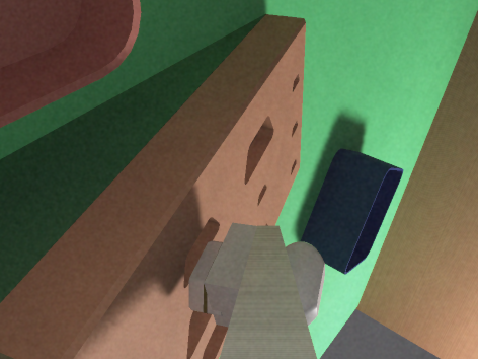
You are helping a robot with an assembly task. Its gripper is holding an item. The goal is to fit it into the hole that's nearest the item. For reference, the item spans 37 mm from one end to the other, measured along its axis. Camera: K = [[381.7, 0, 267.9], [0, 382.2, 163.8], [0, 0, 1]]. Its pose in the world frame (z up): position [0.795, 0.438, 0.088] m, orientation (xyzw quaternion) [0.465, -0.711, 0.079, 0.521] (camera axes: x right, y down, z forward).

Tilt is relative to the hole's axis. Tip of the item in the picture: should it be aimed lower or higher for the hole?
higher

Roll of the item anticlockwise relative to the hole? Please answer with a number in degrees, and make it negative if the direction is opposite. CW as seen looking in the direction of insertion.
-4.6
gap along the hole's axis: 3.8 mm

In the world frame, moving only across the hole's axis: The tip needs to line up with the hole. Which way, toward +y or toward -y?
-y

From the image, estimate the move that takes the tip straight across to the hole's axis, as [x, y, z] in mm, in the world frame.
[0.2, -6.9, -2.0]
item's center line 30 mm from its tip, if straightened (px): [294, 296]

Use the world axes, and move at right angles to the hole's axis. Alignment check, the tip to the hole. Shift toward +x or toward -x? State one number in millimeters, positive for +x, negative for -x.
+0.2
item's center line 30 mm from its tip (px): [296, 284]
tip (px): [202, 268]
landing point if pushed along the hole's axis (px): [191, 265]

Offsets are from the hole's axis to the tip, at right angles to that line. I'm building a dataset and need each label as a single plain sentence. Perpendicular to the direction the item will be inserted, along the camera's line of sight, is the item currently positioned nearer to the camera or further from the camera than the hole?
It is positioned nearer to the camera.

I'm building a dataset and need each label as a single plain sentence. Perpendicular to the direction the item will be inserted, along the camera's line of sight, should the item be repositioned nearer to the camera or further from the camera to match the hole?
It should be repositioned further from the camera.
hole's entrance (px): [201, 246]
